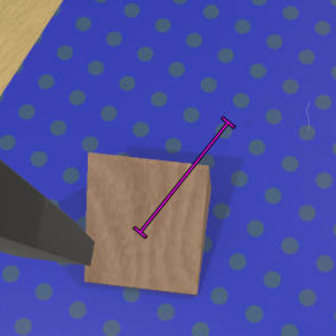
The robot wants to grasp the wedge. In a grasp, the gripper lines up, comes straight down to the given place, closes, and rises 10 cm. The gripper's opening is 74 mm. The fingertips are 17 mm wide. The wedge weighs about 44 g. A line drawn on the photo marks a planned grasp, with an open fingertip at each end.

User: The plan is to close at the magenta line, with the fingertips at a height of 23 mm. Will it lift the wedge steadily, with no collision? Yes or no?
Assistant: No
